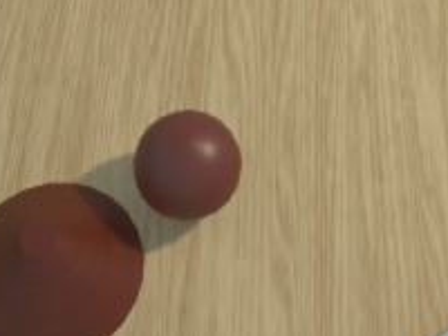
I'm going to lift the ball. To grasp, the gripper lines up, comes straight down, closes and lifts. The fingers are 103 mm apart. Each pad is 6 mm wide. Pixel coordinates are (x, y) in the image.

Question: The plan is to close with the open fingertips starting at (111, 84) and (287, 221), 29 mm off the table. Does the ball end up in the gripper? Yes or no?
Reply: Yes
